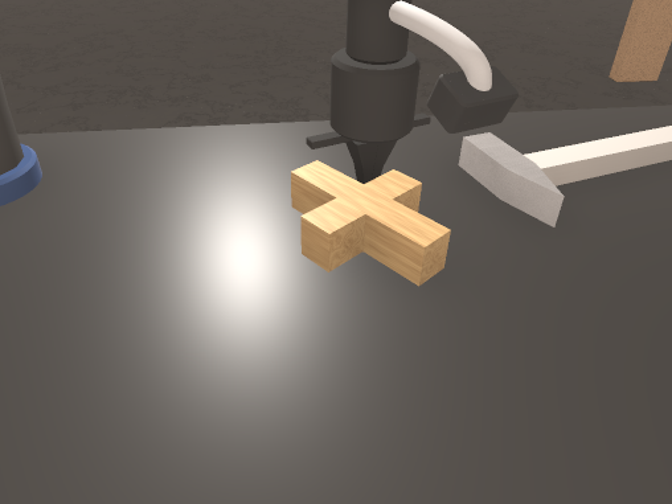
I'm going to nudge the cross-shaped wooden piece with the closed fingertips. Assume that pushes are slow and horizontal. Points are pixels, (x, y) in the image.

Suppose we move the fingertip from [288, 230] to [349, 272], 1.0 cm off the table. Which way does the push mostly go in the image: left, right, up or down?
right

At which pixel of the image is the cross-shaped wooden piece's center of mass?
[363, 217]

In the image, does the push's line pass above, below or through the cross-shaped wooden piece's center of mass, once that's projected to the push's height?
Below it

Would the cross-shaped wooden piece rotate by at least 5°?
Yes
